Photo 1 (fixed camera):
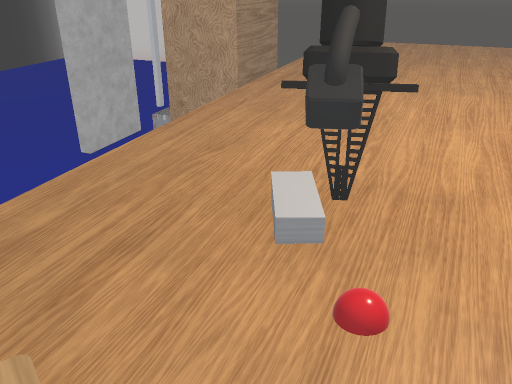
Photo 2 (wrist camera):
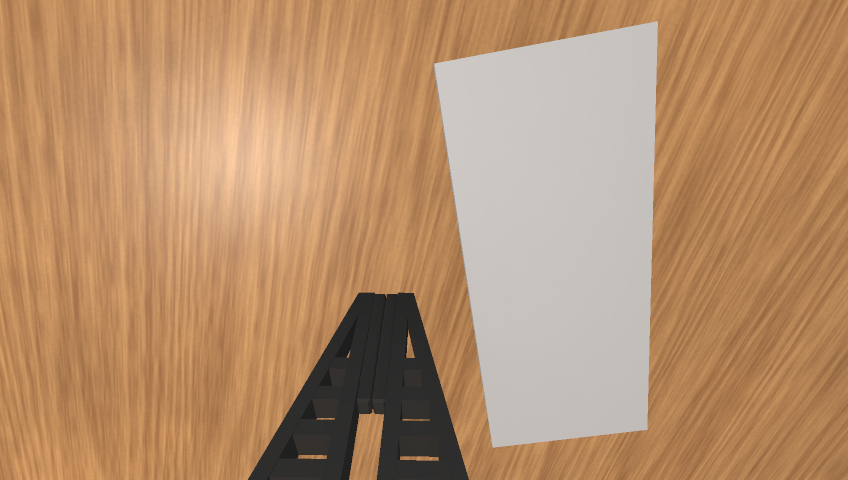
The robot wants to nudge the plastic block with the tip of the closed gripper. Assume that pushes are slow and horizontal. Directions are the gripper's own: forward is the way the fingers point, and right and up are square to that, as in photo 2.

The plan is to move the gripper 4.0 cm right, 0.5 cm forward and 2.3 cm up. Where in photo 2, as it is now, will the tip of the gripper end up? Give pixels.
(573, 204)

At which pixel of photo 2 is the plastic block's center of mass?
(544, 255)

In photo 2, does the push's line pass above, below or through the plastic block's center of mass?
Above it

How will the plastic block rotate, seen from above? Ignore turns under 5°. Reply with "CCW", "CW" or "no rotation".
CW
